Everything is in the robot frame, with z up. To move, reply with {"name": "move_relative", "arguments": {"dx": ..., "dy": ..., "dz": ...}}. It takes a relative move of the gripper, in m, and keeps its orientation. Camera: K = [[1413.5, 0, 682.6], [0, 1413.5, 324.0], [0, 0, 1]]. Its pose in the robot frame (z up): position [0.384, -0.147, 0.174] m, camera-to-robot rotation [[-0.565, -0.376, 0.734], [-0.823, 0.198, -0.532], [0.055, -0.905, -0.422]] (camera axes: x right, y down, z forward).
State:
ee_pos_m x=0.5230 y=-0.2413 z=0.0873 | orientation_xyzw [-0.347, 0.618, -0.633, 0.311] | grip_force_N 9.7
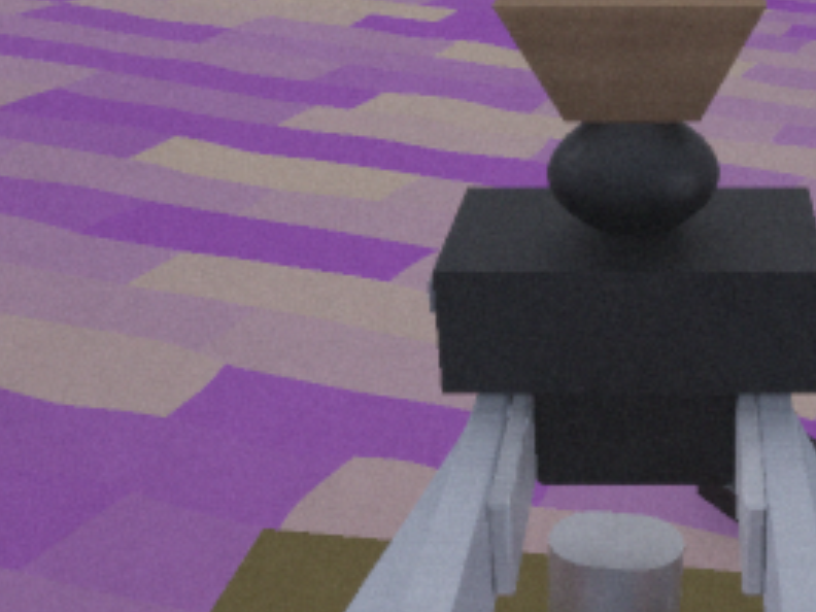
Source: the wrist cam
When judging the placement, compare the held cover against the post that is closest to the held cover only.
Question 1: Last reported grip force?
9.7 N
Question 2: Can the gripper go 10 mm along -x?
{"name": "move_relative", "arguments": {"dx": -0.0100, "dy": 0.0000, "dz": 0.0000}}
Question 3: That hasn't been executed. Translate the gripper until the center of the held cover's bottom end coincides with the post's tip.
{"name": "move_relative", "arguments": {"dx": 0.0008, "dy": 0.0022, "dz": -0.0141}}
